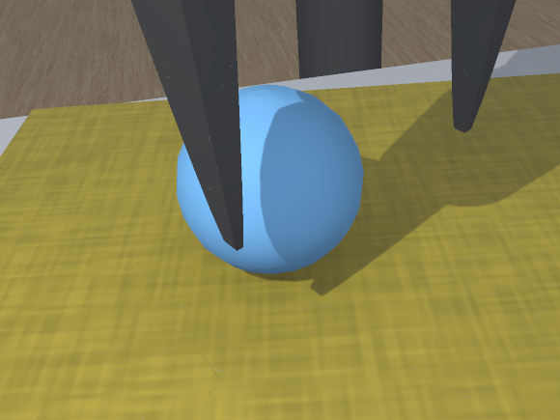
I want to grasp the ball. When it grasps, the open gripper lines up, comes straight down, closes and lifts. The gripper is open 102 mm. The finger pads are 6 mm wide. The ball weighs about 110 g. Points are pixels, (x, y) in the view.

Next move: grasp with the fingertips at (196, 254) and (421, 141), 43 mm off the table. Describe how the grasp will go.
It slips out as the fingers close.
